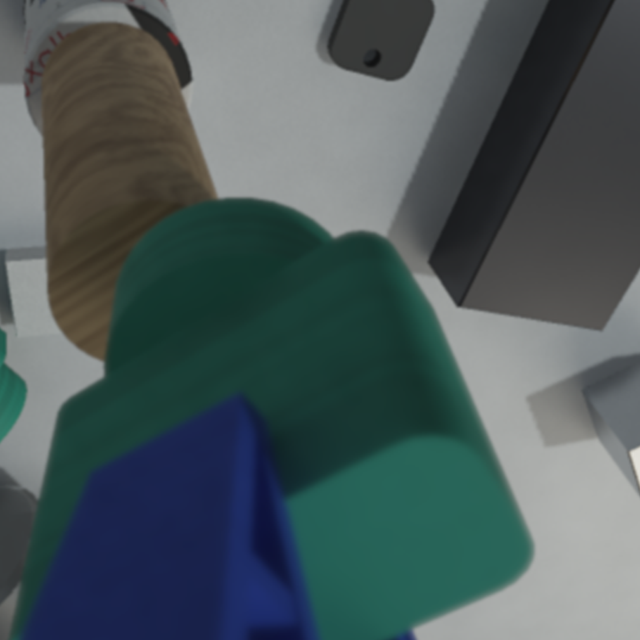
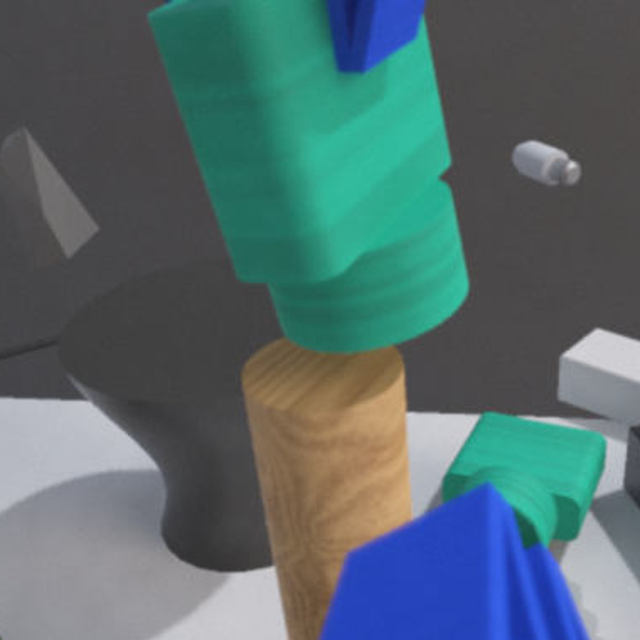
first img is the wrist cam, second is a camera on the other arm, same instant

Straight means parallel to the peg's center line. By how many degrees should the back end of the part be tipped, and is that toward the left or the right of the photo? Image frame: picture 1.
7°, toward the right.
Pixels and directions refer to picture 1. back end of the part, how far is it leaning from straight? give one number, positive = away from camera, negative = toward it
-6°
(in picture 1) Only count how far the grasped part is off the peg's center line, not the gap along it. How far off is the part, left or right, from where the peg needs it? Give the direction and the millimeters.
9.3 mm right
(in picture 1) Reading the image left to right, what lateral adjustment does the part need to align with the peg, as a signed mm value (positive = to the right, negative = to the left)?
-9.3 mm
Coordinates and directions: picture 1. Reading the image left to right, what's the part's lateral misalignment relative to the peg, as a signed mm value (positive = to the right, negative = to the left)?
+9.3 mm
